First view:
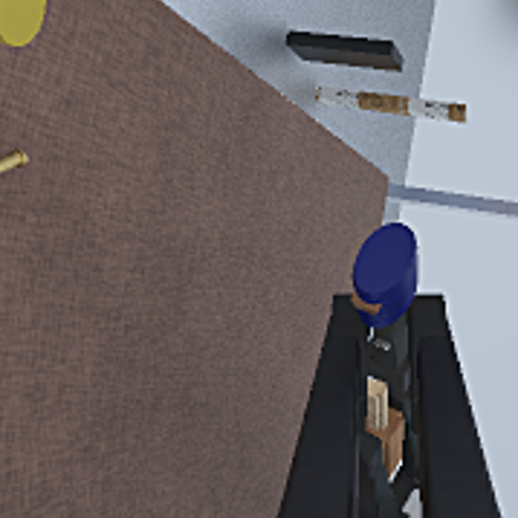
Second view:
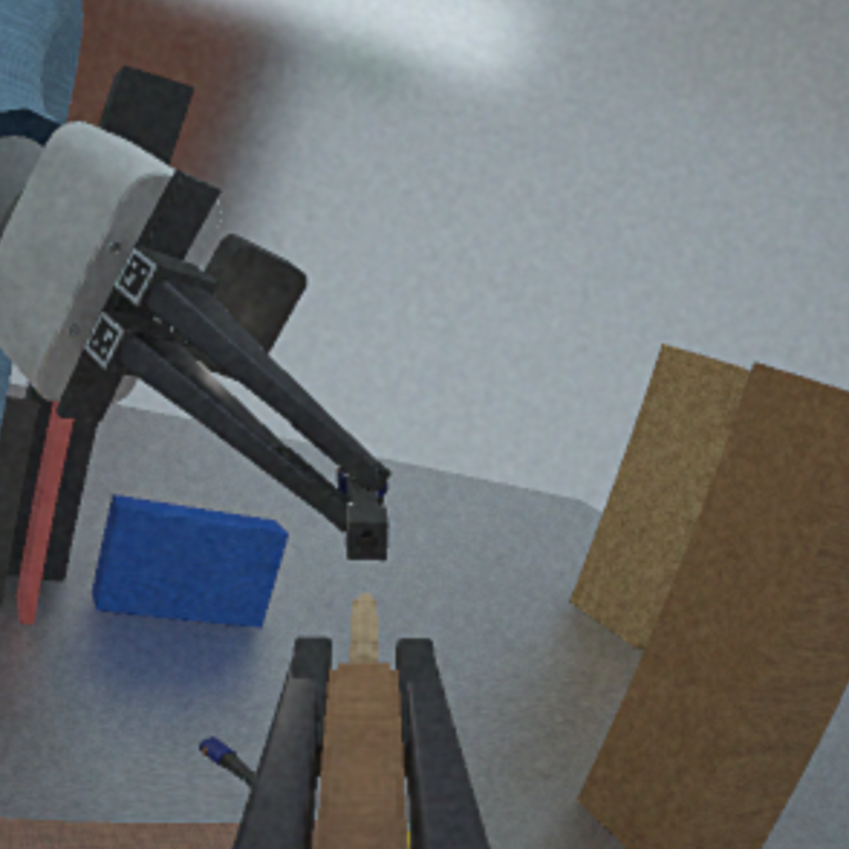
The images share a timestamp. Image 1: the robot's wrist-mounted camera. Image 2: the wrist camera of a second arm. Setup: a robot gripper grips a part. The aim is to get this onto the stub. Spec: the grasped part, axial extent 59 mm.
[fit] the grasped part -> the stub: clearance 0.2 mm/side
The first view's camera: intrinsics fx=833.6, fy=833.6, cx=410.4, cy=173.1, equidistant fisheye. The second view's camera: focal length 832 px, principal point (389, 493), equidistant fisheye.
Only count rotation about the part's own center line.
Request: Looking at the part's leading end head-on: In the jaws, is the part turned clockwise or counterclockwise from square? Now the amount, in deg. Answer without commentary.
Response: counterclockwise, 27°
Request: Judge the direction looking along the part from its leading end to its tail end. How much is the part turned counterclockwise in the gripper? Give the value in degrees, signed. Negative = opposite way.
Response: 27
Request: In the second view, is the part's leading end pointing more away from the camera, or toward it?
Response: toward
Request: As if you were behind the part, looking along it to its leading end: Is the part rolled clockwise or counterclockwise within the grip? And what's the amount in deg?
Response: clockwise, 27°
